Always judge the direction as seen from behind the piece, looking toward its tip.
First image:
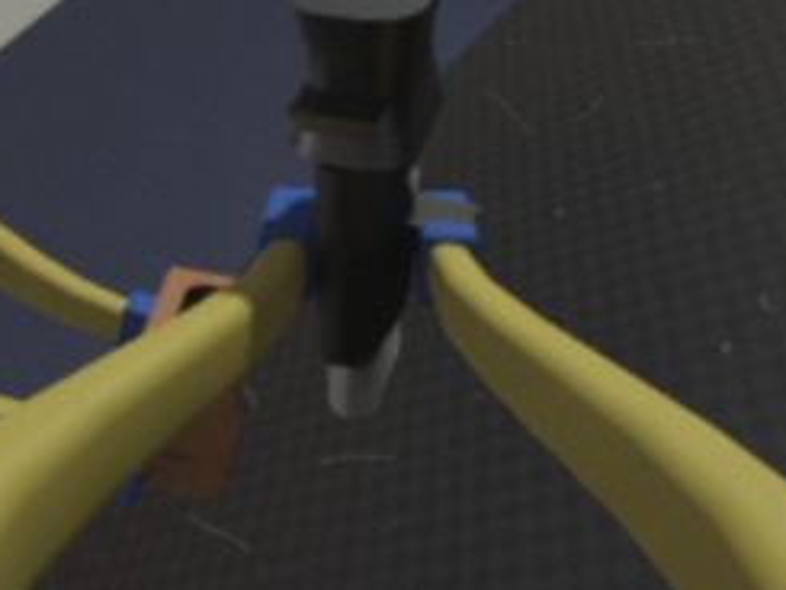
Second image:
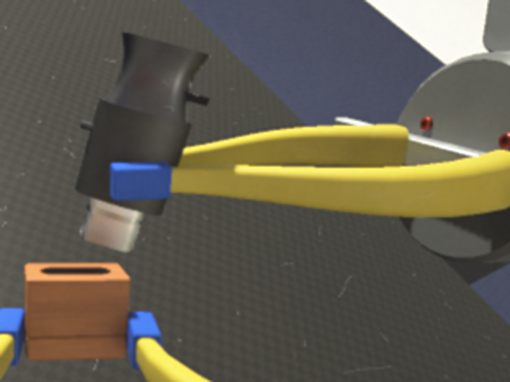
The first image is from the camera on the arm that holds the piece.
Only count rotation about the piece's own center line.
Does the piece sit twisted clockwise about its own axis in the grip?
yes
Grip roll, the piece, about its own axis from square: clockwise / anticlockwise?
clockwise
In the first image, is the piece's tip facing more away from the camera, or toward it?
away
